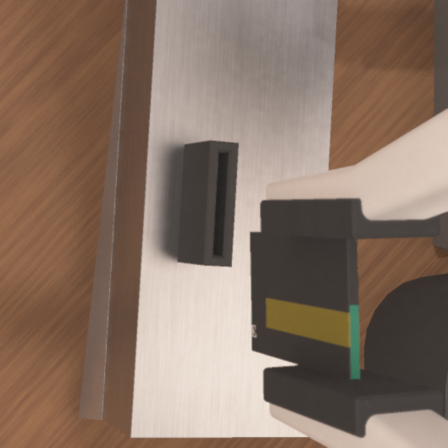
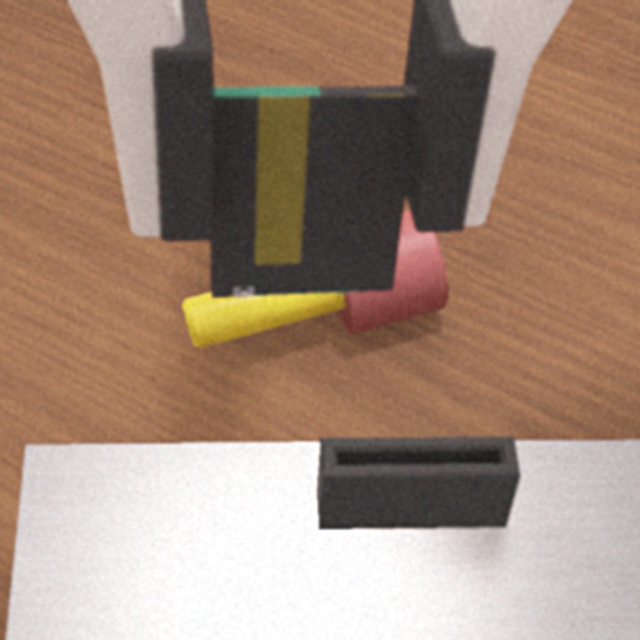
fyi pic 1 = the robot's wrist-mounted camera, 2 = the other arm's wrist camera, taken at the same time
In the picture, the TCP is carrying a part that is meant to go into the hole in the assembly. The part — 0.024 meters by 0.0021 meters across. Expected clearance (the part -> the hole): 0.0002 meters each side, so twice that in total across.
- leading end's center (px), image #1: (254,290)
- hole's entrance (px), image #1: (221,203)
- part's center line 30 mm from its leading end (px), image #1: (346,306)
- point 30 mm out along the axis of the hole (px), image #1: (295,202)
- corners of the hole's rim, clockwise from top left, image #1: (219,151), (229,152), (223,256), (213,255)
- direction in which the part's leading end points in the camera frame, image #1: [-0.25, 0.01, 0.97]
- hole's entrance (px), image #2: (420,455)
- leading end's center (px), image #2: (302,290)
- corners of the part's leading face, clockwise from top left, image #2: (210,288), (390,280), (393,291), (211,300)
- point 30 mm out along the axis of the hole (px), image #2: (446,314)
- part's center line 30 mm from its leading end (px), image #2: (314,105)
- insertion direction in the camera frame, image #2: [-0.15, 0.63, 0.76]
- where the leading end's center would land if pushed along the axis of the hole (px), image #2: (294,421)
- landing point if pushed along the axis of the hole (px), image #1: (192,280)

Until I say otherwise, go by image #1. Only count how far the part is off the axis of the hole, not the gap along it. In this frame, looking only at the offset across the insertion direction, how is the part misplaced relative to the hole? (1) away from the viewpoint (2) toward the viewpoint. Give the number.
2

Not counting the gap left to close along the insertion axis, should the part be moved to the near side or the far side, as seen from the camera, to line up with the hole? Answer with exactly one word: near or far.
far

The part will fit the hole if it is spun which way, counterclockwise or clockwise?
clockwise

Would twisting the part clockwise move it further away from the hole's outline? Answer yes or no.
No

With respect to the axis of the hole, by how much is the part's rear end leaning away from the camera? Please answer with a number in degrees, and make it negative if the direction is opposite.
-1

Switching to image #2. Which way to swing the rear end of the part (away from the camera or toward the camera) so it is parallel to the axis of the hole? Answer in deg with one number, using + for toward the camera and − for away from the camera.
1
